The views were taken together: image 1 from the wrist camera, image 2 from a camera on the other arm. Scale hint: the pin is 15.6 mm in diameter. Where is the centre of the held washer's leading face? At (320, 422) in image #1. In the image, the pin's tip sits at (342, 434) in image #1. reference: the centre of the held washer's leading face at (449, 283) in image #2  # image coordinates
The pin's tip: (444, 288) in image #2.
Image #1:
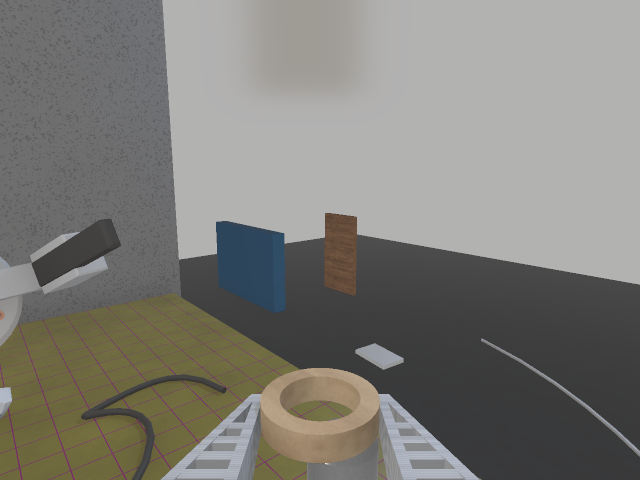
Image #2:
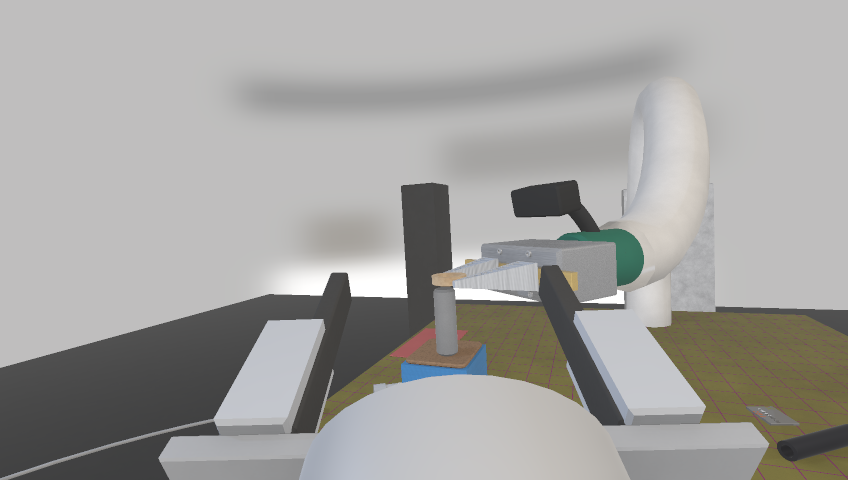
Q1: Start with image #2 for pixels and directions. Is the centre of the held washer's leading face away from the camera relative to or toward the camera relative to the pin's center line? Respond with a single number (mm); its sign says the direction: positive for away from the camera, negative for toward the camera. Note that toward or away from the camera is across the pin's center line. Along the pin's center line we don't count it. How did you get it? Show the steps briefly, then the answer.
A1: Image #2: bottom at (449, 283), pin at (444, 288)
Image #1: bottom at (320, 422), pin at (342, 434)
Let g be the gap along the axis, d the offset away from image #2's camera, and s the offset to the right in image #2
s ≈ 4.1 mm
In image #2 it looks 3.5 mm out along the axis: 0.98 g + 0.18 d = 3.5
In image #1 it looks -4.8 mm across the axis (right is positive): 0.89 d - 0.45 s = -4.8
Solving: g = 4.2 mm, d = -3.3 mm
Final answer: -3.3
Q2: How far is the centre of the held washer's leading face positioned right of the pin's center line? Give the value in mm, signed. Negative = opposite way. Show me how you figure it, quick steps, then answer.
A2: Bottom at (449, 283), pin at (444, 288)
Gap along the axis ≈ 4.2 mm
Pushed straight on, it lands at (449, 289)
Its miss has a component of 5.7 px right
Scale that way ≈ 1.39 px/mm
Offset = 5.7 / 1.39 = 4.1 mm
Final answer: 4.1
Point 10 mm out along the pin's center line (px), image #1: (343, 392)
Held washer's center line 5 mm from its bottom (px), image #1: (320, 401)
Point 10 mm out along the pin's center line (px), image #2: (443, 274)
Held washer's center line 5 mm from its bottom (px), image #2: (449, 276)
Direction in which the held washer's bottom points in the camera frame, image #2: [0.06, 1.00, 0.06]
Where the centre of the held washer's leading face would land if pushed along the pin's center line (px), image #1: (320, 440)
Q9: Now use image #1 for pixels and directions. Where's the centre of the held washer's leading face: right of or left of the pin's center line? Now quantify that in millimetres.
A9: Left, 4.9 mm
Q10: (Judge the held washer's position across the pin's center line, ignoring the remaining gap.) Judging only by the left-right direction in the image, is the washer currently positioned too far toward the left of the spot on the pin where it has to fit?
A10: Yes
